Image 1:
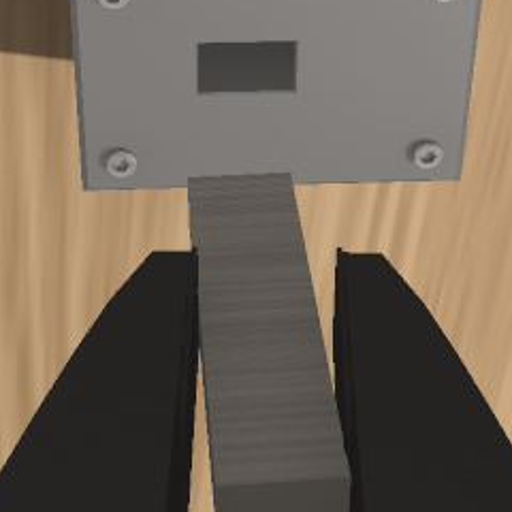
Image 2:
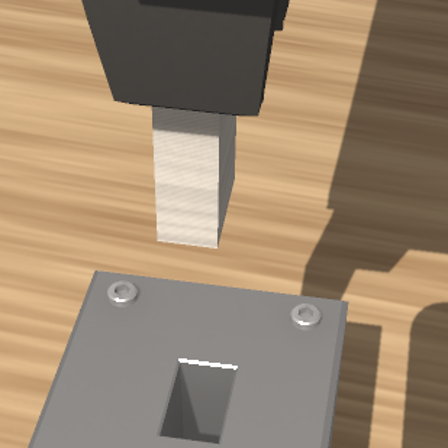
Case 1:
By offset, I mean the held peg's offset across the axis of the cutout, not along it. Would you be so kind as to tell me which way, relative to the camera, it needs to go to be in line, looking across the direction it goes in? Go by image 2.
Toward the camera
